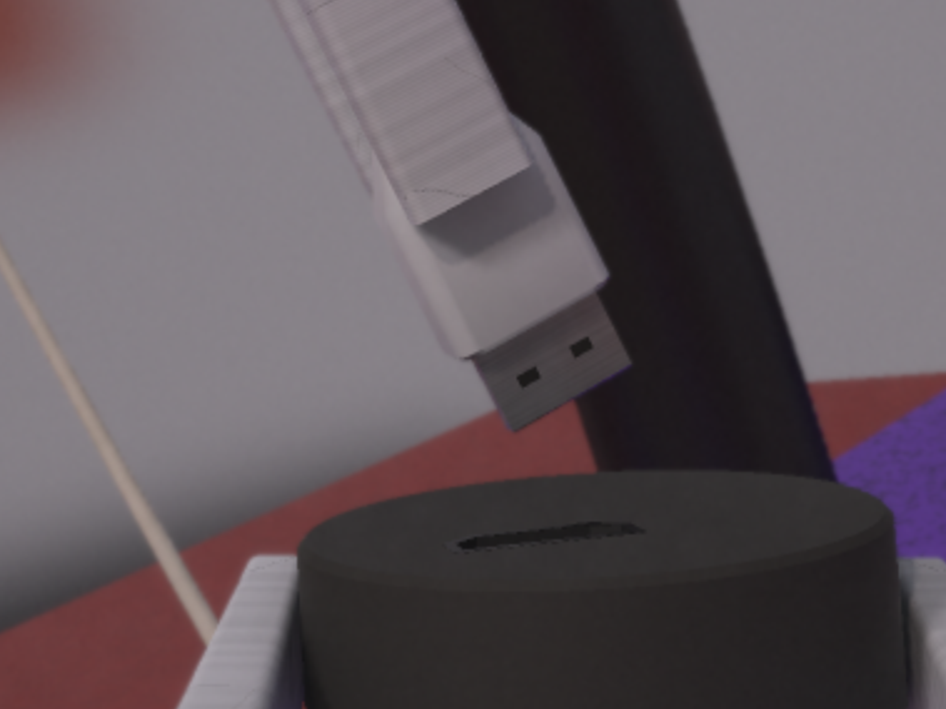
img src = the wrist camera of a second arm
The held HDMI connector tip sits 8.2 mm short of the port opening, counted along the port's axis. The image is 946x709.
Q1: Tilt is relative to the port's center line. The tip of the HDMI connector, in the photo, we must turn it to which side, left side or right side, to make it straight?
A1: left
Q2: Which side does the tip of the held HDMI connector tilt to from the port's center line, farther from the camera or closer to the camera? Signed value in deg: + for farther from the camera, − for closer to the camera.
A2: +9
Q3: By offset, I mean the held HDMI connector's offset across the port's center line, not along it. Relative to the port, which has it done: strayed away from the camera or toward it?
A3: away
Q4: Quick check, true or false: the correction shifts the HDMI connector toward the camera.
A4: True
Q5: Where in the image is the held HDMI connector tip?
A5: (567, 397)
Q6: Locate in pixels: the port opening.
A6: (541, 535)
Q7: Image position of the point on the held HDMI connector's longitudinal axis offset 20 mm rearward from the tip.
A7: (479, 222)
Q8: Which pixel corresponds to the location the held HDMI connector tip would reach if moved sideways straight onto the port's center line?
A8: (535, 437)
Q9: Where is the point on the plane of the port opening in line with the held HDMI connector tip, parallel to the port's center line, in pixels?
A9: (573, 478)
